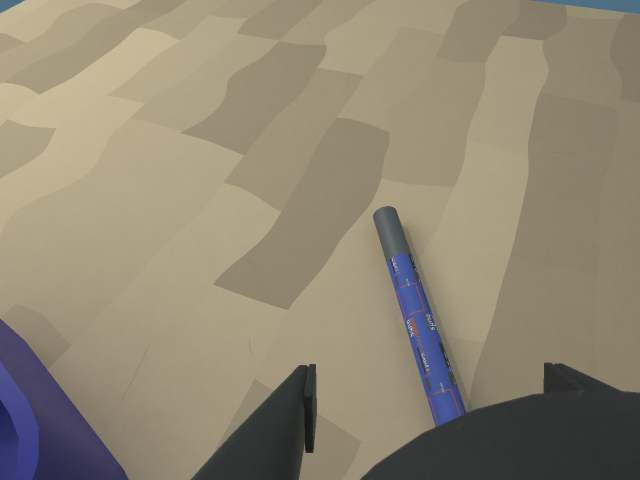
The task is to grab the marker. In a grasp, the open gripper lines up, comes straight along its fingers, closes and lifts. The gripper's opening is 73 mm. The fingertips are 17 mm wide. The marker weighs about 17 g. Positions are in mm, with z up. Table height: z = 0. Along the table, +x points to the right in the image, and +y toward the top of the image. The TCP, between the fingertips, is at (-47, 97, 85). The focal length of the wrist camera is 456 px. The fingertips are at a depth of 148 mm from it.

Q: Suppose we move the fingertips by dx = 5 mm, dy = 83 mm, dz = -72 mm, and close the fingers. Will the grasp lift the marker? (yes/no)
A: yes

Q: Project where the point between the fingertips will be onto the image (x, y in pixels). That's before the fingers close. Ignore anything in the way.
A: (396, 295)

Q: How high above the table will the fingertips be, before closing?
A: 13 mm
